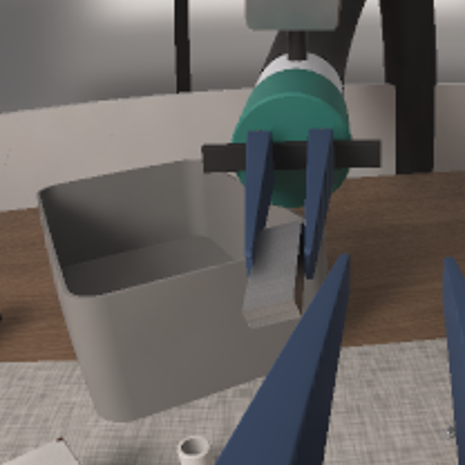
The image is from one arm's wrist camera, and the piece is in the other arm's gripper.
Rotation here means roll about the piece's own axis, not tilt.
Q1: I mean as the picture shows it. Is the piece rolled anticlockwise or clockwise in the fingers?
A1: Anticlockwise
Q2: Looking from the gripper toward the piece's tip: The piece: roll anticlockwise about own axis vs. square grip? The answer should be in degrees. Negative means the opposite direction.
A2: -16
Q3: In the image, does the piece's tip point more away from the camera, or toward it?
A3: Toward
